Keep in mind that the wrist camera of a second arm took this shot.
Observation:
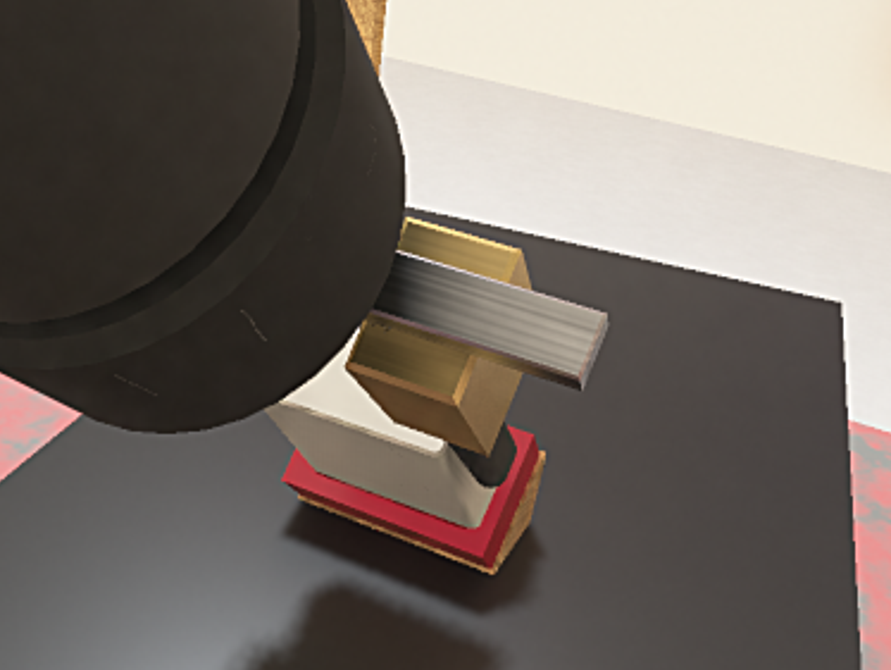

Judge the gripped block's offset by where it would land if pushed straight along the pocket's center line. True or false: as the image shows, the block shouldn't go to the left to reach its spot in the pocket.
False

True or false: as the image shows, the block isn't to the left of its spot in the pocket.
True

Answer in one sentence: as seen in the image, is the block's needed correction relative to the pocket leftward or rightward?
Its needed correction is leftward.

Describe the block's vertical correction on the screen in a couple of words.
Move it up

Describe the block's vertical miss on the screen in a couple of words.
Too far down

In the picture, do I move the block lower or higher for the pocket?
Move it higher in the picture.

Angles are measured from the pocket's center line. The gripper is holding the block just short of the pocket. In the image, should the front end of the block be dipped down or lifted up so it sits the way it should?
up

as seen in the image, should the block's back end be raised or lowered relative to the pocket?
it should be lowered.
